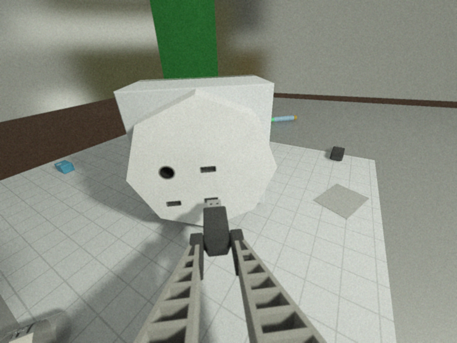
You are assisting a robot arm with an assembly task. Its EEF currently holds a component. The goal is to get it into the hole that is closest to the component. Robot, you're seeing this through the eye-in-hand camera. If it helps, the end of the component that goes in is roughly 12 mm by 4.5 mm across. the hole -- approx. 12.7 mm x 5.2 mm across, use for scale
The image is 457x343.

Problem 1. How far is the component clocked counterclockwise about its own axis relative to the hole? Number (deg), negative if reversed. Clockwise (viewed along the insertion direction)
-1
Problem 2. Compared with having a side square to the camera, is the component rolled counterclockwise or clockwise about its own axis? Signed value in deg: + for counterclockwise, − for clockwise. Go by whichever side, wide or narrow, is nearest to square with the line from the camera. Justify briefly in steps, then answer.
Across its leading end, its midline runs from [207, 202] to [220, 200]
Square to the camera, that would run from [207, 202] to [220, 200]
So it's rolled about 0°
So: 0
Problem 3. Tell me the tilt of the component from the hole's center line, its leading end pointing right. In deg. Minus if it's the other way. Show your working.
Leading end at [214, 201]
50 mm back along its center line: [217, 251]
If it were straight, that would be at [217, 251]
The difference has a component of 0.0 px left
At about 1.53 px/mm, that's 0.0 / 1.53 = 0.0 mm
Its back end leans asin(0.0 / 50) = 0° that way
So: 0
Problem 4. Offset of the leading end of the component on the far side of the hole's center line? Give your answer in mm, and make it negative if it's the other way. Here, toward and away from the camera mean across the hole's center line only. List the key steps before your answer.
Leading end at [214, 201], hole at [211, 200]
Gap along the axis ≈ 8.8 mm
Pushed straight in, it lands at [213, 195]
Its miss has a component of 4.6 px toward the camera
Scale that way ≈ 0.85 px/mm
Offset = 4.6 / 0.85 = 5.4 mm
So: -5.4
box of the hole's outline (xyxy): [204, 197, 218, 202]
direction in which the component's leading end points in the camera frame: [-0.10, -0.51, 0.86]
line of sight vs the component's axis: 40 degrees
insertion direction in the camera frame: [-0.10, -0.51, 0.86]
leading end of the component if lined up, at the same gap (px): [211, 206]
